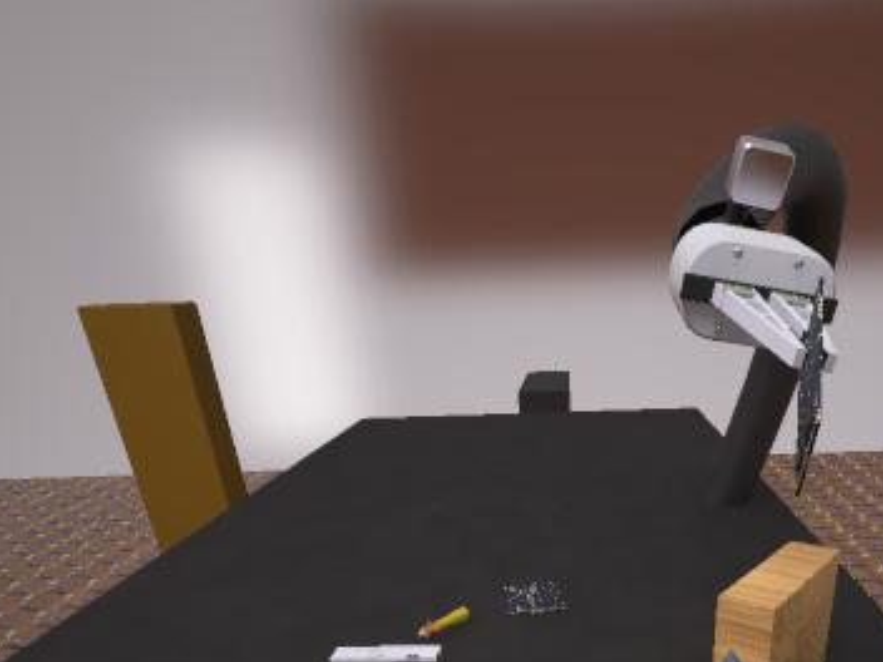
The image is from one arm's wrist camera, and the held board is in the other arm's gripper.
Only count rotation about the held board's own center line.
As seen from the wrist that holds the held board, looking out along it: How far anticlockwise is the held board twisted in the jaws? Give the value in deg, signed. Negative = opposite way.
-16
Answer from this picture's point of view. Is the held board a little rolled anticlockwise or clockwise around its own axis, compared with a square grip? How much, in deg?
16 degrees anticlockwise
